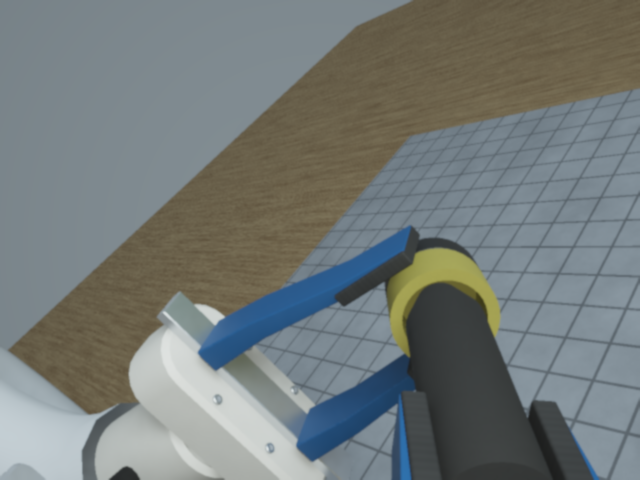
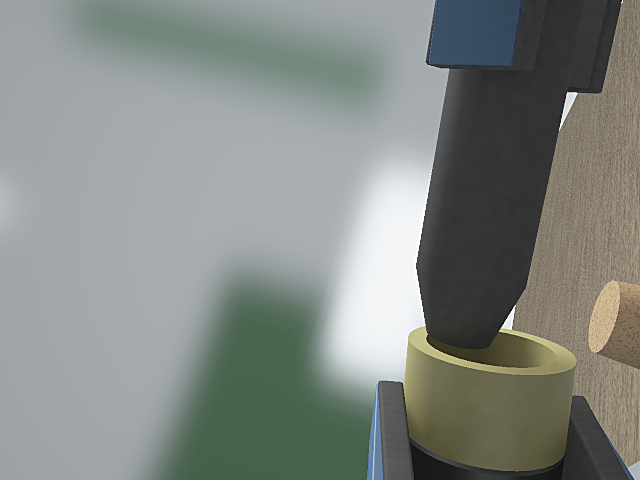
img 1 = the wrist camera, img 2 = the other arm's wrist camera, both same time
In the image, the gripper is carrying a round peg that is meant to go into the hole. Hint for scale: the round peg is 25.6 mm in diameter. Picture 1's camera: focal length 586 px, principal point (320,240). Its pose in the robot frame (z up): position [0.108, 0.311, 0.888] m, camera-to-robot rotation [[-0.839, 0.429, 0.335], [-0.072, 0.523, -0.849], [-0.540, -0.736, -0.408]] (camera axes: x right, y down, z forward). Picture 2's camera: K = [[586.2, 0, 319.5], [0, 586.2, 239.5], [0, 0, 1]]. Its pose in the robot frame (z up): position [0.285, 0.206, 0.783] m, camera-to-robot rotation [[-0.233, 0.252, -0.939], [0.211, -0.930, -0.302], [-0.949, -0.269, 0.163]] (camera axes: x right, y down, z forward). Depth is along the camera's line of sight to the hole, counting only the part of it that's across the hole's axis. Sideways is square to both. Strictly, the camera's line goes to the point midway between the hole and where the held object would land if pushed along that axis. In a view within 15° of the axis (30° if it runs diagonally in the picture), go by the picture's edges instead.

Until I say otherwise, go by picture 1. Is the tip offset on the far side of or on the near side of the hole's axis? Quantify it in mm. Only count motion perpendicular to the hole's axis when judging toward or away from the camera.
Near side, 7.4 mm
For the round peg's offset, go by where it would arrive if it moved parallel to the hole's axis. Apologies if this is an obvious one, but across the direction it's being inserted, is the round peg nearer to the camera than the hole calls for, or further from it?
nearer
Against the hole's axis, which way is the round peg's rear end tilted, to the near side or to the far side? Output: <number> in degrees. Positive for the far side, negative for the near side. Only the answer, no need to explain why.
5
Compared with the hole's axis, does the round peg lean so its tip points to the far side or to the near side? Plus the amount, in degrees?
Near side, 5°
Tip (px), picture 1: (439,302)
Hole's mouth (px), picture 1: (444,319)
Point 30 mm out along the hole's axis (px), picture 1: (460,363)
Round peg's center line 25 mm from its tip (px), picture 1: (450,343)
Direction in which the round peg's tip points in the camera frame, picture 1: [0.05, -0.40, 0.92]
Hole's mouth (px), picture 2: (489,345)
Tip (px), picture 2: (458,336)
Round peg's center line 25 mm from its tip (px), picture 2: (477,235)
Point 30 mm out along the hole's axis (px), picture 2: (503,219)
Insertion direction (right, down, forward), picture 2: [-0.07, 0.99, 0.13]
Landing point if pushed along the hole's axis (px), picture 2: (457,340)
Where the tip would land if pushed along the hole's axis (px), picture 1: (438,301)
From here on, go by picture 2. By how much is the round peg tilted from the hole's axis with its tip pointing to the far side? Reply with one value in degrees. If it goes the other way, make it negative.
3
